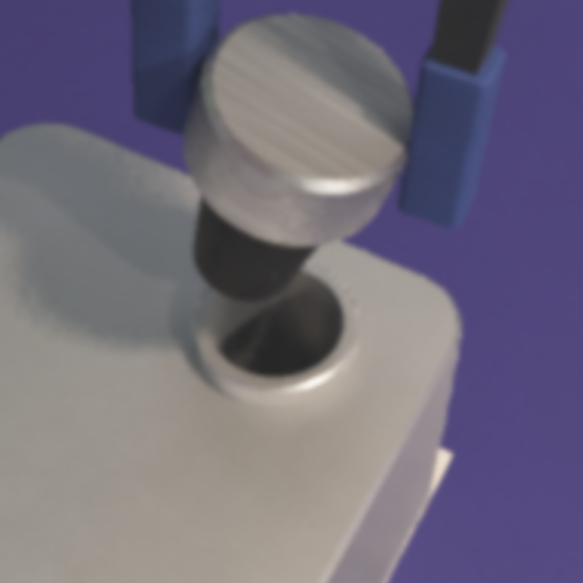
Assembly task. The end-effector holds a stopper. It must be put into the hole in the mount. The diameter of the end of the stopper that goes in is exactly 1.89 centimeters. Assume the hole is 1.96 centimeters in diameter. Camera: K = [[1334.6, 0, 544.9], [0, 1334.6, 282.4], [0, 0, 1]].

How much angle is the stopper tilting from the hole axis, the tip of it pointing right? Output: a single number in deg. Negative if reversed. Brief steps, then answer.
Tip at [245, 255]
30 mm back along its center line: [297, 137]
If it were straight, that would be at [239, 113]
The difference has a component of 57.2 px right
At about 8.15 px/mm, that's 57.2 / 8.15 = 7.0 mm
Its back end leans asin(7.0 / 30) = 13° that way, so its tip points left
So: -13
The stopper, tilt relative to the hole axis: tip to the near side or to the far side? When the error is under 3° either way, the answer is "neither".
Far side
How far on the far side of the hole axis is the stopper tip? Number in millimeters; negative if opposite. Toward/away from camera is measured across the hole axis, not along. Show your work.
Tip at [245, 255], hole at [276, 320]
Gap along the axis ≈ 7.2 mm
Pushed straight in, it lands at [246, 285]
Its miss has a component of 36.3 px to the far side
Scale that way ≈ 5.63 px/mm
Offset = 36.3 / 5.63 = 6.4 mm
So: 6.4
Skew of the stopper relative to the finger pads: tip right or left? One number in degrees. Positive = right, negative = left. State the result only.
-15
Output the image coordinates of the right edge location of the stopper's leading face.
[296, 260]
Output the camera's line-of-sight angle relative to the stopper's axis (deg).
33
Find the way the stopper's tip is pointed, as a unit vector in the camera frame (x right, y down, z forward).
[-0.39, 0.48, 0.78]
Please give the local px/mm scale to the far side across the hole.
5.7
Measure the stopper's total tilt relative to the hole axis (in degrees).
15
